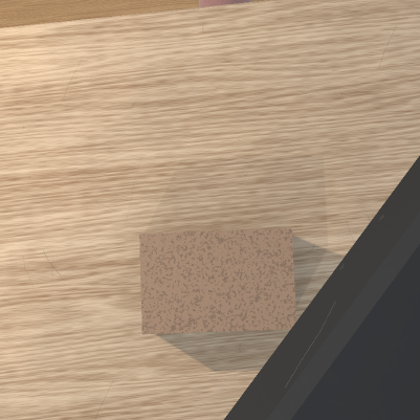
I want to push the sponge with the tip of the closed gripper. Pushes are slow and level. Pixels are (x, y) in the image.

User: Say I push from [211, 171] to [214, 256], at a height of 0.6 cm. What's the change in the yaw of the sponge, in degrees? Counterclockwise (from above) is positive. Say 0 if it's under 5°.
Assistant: 0
